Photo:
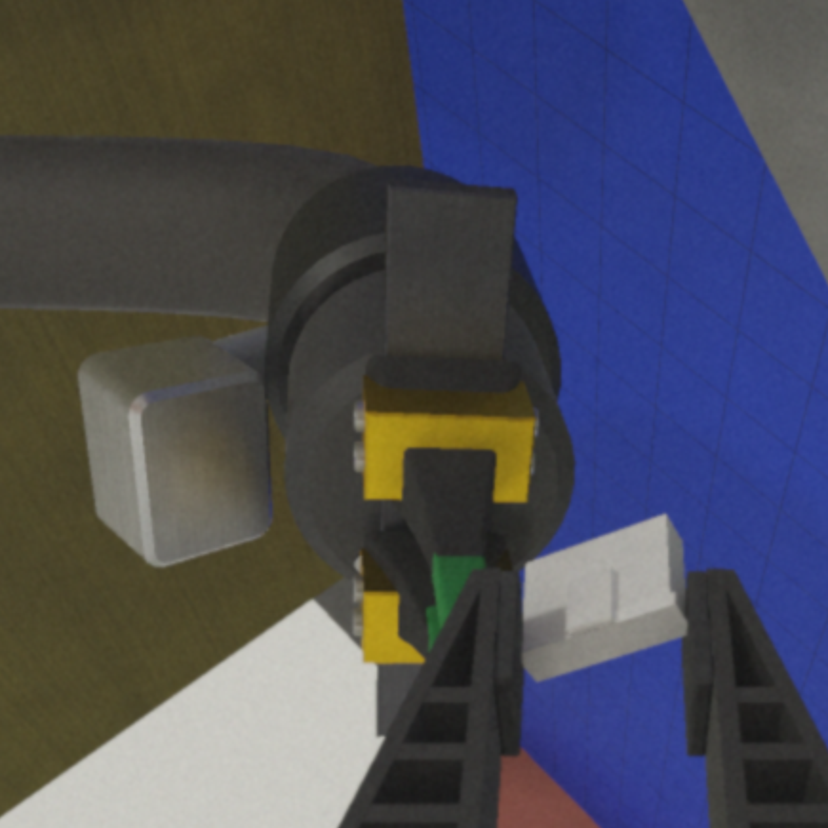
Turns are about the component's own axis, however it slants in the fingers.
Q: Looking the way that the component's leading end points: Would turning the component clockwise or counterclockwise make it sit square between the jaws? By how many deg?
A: clockwise, 26°

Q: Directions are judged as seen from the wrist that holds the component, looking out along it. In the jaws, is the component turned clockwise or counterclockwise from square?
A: counterclockwise
